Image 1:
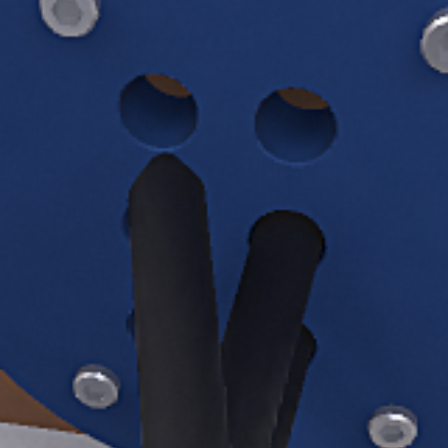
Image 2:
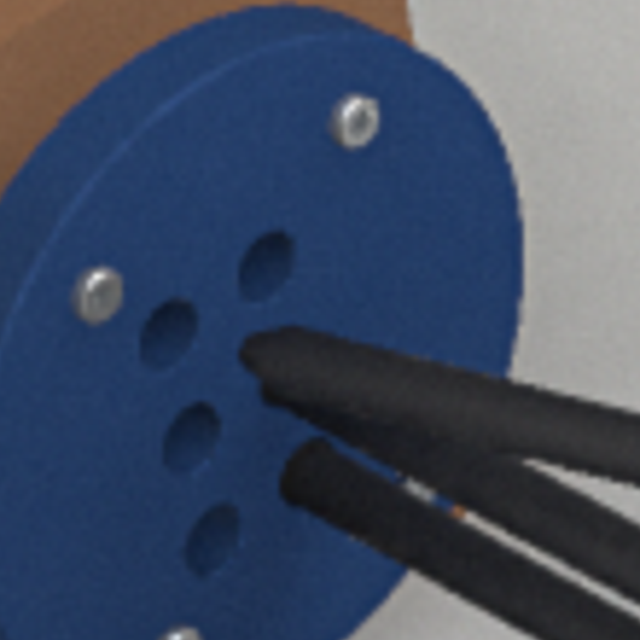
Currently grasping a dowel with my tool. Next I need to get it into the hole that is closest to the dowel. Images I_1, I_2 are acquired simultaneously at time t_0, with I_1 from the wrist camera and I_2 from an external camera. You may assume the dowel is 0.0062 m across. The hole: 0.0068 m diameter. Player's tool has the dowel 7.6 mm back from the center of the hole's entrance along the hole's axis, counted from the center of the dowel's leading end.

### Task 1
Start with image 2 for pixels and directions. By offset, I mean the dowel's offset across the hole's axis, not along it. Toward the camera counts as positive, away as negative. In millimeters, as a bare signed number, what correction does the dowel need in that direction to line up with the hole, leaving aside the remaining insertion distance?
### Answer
1
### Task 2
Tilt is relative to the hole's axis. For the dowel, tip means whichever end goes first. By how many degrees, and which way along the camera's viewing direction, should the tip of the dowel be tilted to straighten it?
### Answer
10° away from the camera
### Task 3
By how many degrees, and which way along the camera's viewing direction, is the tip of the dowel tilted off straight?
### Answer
10° toward the camera
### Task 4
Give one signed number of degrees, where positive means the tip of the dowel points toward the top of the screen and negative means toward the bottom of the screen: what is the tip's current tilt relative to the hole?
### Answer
-12
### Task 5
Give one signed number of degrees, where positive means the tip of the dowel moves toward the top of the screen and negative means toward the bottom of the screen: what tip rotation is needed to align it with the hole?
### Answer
12
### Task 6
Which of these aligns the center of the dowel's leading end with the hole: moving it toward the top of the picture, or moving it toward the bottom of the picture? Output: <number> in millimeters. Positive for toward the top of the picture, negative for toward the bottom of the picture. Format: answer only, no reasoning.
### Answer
-2
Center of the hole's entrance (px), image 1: [157, 113]
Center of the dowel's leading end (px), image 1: [164, 168]
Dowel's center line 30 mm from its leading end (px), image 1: [185, 438]
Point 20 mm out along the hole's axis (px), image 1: [100, 272]
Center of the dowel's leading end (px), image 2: [248, 350]
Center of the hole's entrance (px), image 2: [170, 335]
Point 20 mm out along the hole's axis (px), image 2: [328, 422]
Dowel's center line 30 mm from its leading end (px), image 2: [550, 427]
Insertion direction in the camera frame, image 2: [-0.73, -0.42, 0.55]
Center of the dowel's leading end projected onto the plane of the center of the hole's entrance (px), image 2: [188, 317]
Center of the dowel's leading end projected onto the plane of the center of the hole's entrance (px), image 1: [184, 110]
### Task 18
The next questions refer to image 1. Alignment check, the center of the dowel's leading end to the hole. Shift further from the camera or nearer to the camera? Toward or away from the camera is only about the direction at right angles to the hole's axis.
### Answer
Further
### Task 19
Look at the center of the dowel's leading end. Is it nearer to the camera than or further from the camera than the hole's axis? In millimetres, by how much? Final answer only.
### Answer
Nearer, 1 mm
